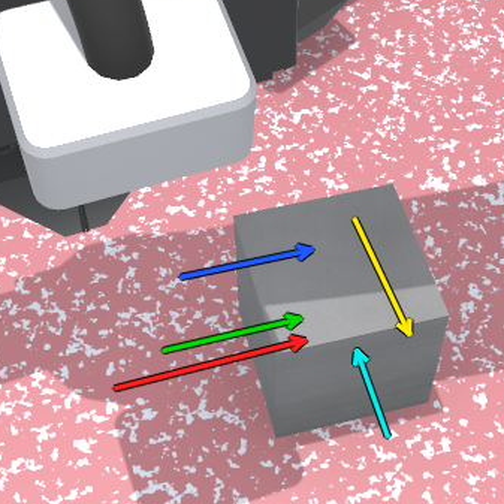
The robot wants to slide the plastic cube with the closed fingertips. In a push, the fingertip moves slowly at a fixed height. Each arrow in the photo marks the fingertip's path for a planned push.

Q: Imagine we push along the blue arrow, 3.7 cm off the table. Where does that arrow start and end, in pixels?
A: From (181, 277) to (310, 249)

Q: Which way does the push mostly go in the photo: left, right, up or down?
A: right

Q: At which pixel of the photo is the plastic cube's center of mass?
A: (333, 312)

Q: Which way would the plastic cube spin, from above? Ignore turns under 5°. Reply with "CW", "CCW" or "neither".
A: CW
